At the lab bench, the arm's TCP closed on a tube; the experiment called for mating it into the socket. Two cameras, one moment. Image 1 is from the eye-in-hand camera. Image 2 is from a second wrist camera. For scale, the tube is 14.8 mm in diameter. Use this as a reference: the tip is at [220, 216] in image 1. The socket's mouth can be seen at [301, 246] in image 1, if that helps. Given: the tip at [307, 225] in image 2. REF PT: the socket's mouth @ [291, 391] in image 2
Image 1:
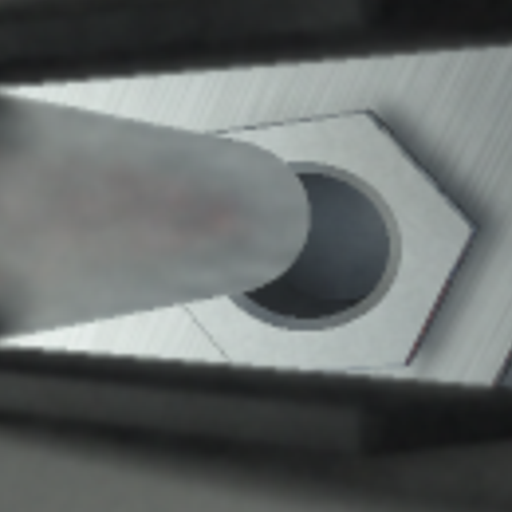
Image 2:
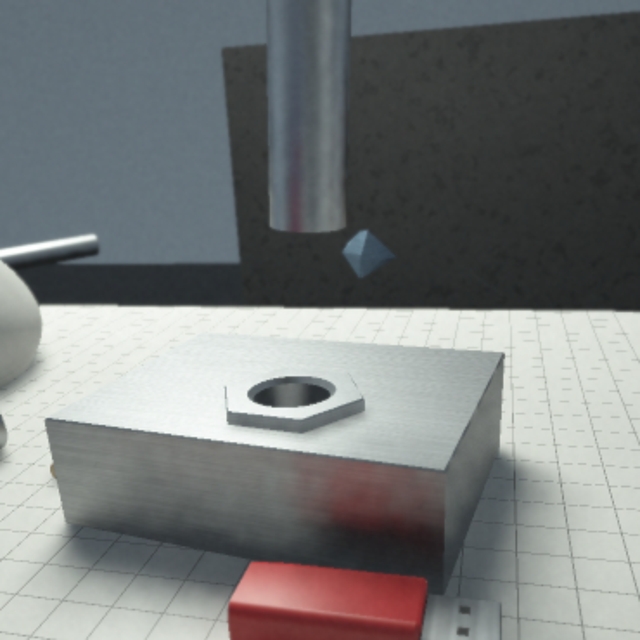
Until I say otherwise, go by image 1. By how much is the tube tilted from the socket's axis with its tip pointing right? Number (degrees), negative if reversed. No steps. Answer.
-1.5
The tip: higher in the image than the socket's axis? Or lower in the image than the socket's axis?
higher
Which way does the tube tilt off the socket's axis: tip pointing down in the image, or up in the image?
down
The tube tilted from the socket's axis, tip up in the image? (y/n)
no
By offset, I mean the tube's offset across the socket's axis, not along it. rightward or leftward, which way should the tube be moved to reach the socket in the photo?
rightward
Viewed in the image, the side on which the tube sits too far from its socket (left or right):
Left
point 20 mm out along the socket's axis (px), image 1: [264, 260]
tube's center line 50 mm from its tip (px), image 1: [84, 216]
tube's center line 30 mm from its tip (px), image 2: [308, 51]
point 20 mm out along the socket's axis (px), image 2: [285, 297]
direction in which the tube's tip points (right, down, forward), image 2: [0.00, 0.91, 0.41]
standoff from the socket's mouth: 33 mm
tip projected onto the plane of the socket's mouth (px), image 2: [315, 387]
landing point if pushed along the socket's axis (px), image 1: [288, 200]
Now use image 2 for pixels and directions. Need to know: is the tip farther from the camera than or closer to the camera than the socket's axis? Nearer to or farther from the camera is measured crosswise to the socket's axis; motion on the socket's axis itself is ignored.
farther
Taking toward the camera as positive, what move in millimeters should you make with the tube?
1 mm
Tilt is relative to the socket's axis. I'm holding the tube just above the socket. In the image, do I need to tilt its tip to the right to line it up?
Yes
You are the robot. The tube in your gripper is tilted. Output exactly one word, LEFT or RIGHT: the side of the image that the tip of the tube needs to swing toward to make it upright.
RIGHT
